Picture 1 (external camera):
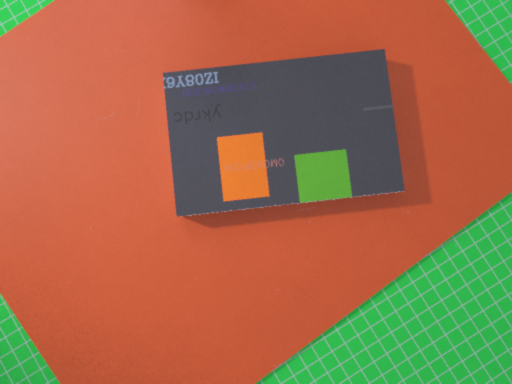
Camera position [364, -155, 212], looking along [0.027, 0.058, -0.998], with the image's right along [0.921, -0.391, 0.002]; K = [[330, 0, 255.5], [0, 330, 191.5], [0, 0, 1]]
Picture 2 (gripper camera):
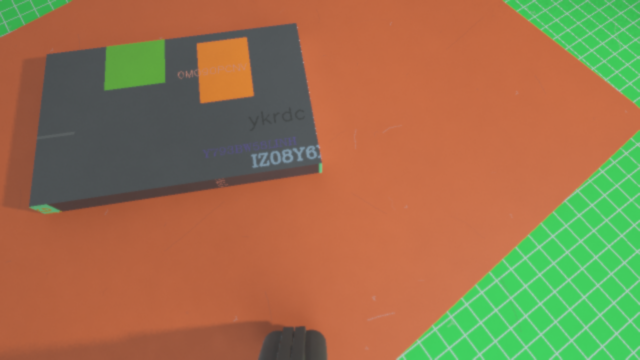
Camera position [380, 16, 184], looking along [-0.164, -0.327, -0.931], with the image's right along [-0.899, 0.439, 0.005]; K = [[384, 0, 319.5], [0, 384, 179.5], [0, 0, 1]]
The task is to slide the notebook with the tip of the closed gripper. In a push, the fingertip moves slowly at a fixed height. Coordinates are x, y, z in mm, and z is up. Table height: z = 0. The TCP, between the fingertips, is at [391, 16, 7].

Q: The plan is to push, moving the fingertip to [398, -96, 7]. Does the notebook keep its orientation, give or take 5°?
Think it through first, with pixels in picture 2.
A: The push goes from [294, 344] to [192, 138].
In picture 2, it goes mostly up.
The center of mass is at [180, 111].
The push's line passes through the center of mass.
Pushing up, through the center of mass, slides it with almost no turn.
Answer: Yes

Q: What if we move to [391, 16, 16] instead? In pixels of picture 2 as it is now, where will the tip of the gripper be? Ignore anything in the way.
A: [293, 345]
